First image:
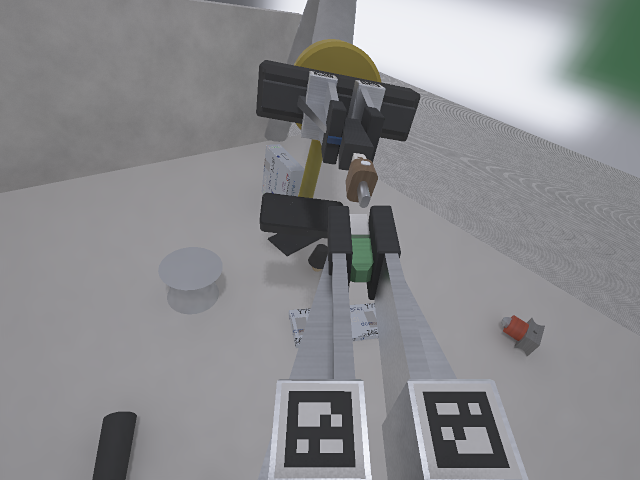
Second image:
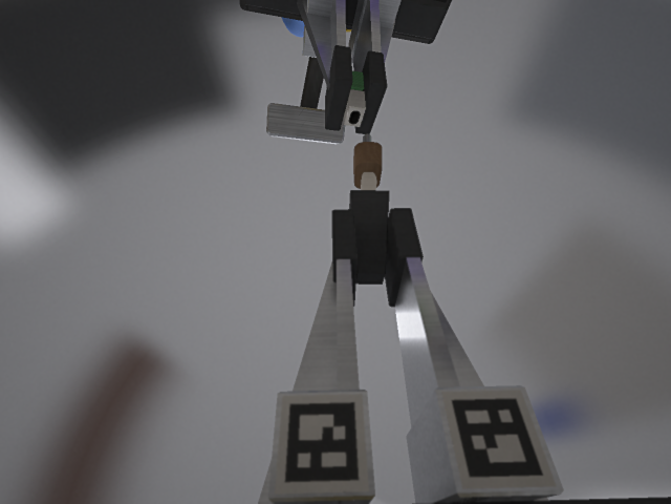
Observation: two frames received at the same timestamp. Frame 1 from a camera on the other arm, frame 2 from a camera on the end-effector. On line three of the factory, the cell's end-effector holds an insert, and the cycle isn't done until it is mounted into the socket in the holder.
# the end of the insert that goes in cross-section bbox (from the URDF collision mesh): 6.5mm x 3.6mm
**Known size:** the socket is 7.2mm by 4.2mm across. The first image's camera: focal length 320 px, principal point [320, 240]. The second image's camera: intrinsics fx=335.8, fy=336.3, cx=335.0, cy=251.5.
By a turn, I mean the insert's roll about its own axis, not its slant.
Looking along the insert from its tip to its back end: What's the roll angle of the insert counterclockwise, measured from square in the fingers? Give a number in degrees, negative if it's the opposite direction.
0
